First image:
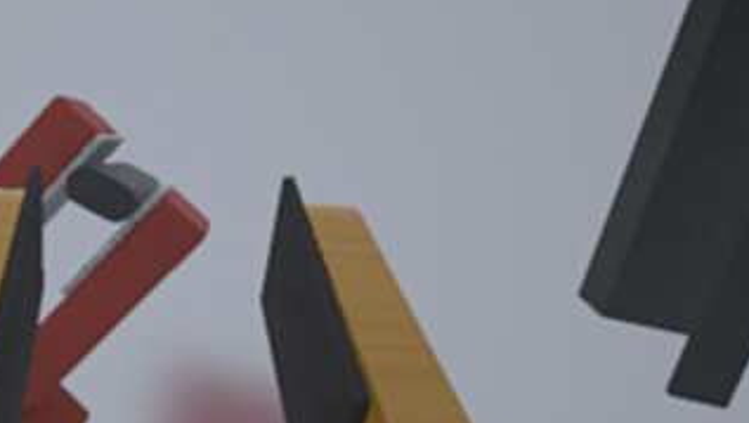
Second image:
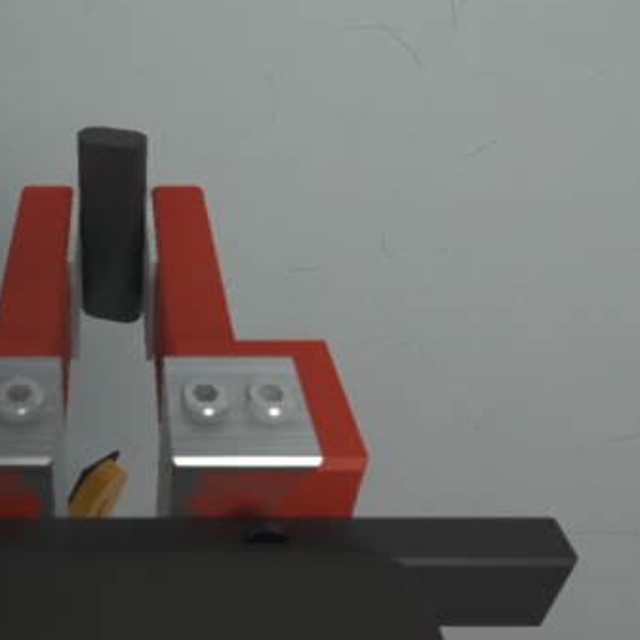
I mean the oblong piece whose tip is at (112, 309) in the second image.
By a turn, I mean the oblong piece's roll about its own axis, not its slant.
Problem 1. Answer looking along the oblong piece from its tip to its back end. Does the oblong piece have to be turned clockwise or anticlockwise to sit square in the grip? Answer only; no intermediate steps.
Clockwise

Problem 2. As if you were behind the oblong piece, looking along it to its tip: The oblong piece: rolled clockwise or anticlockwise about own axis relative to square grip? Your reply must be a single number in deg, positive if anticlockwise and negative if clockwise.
-16.7

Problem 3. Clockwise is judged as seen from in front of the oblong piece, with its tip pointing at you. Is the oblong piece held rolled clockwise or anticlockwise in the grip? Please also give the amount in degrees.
Anticlockwise, 16.7°

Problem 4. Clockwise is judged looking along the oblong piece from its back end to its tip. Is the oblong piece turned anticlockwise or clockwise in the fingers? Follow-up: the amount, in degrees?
Clockwise, 16.7°
